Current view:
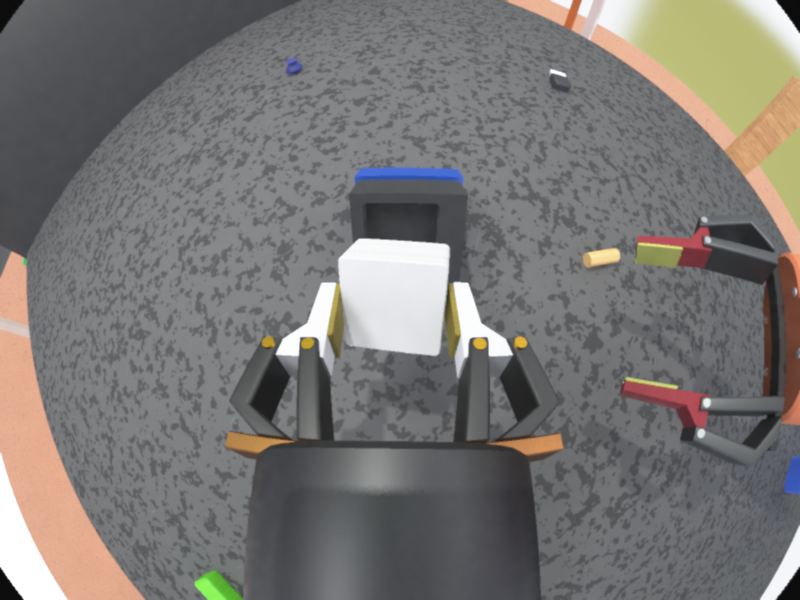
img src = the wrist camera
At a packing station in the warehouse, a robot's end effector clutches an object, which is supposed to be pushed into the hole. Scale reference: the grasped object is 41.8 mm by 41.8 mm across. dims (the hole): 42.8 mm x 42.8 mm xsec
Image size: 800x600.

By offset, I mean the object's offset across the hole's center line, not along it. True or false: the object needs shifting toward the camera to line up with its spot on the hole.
True

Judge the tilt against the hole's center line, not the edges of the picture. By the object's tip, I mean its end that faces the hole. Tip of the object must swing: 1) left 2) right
1

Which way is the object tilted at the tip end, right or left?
Right

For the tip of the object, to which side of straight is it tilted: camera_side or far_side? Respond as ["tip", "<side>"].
["tip", "far_side"]

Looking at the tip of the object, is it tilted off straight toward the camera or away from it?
Away

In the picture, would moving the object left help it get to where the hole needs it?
Yes

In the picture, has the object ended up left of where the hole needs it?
No

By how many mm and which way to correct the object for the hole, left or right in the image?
1.8 mm left
